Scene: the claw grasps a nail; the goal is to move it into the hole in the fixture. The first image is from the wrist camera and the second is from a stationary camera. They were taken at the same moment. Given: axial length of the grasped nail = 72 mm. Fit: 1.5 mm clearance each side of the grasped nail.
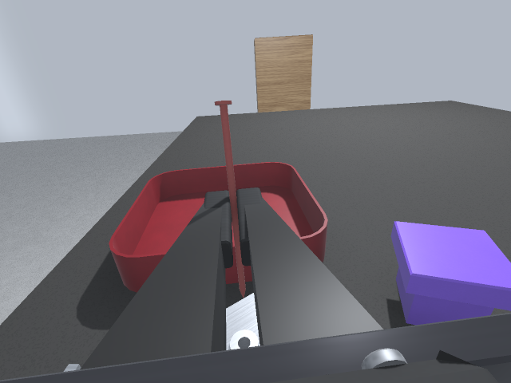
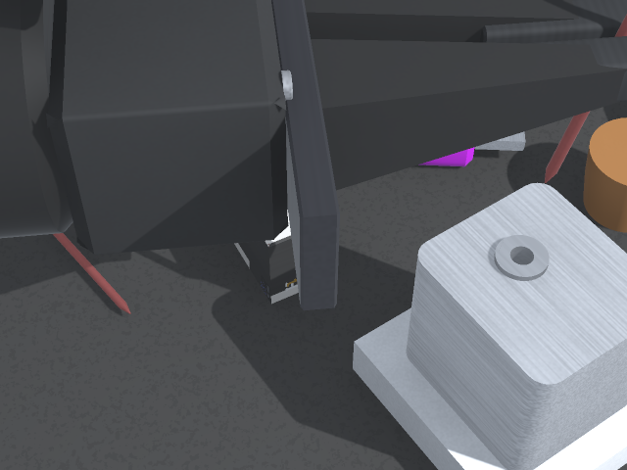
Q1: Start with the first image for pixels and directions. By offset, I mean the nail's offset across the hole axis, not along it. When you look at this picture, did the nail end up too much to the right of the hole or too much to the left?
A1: right
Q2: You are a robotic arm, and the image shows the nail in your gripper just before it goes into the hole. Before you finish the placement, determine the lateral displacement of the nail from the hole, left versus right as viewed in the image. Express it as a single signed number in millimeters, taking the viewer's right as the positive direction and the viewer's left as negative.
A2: +1.8 mm
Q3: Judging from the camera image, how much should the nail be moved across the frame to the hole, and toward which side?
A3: 1.8 mm toward the left
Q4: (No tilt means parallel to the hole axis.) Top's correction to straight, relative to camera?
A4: 12° toward the camera.
